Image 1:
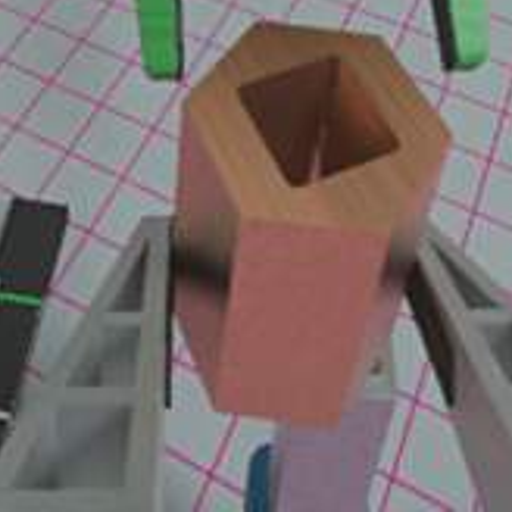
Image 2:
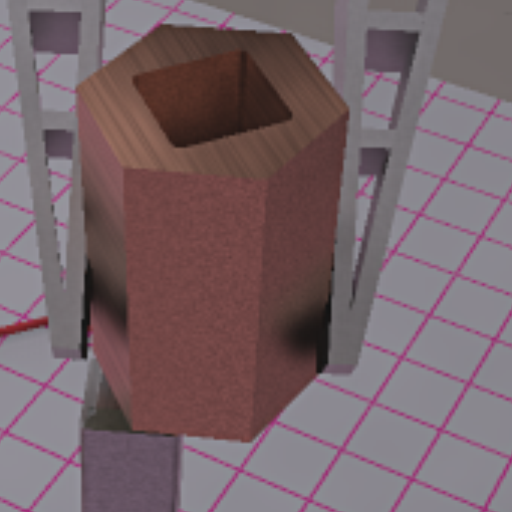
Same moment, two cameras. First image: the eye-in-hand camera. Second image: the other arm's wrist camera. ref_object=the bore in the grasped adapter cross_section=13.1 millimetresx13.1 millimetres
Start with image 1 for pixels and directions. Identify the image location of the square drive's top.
(345, 336)
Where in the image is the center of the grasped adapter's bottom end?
(279, 316)
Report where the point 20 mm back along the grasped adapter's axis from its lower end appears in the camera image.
(296, 223)
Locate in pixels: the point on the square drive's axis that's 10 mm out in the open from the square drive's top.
(353, 294)
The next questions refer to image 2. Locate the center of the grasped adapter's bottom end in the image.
(205, 364)
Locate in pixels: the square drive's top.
(134, 385)
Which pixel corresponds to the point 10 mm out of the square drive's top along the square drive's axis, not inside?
(135, 327)
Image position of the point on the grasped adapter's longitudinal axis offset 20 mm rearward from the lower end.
(207, 239)
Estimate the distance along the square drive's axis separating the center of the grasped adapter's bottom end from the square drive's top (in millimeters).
4.4
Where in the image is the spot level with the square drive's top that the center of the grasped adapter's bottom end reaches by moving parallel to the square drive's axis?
(203, 388)
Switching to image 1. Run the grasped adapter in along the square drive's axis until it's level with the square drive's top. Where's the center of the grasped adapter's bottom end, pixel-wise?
(277, 334)
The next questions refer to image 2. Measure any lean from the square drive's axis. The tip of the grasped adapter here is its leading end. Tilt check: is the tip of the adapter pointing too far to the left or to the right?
right
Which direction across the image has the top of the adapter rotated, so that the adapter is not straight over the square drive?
Left
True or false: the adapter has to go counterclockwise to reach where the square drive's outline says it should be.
False.
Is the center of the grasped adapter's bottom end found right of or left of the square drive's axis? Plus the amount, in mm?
8.6 mm right
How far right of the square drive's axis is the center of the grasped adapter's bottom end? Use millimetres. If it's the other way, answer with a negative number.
8.6
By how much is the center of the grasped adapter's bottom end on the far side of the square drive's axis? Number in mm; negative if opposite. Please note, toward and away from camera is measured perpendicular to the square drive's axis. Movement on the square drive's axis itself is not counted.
-0.2
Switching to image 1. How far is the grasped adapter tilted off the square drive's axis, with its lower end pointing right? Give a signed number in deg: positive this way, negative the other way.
-1.6
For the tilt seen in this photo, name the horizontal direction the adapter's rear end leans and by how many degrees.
Right, 1.6°
